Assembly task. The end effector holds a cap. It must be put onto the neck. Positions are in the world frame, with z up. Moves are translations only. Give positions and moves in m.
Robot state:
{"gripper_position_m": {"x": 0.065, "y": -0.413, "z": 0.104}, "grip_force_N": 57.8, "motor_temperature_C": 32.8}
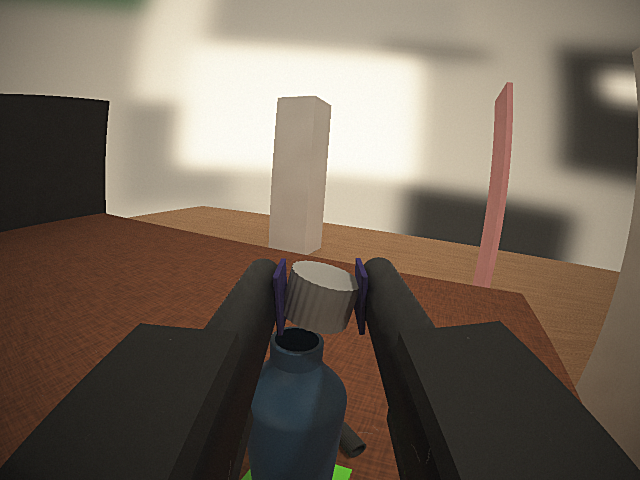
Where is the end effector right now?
{"x": 0.065, "y": -0.413, "z": 0.104}
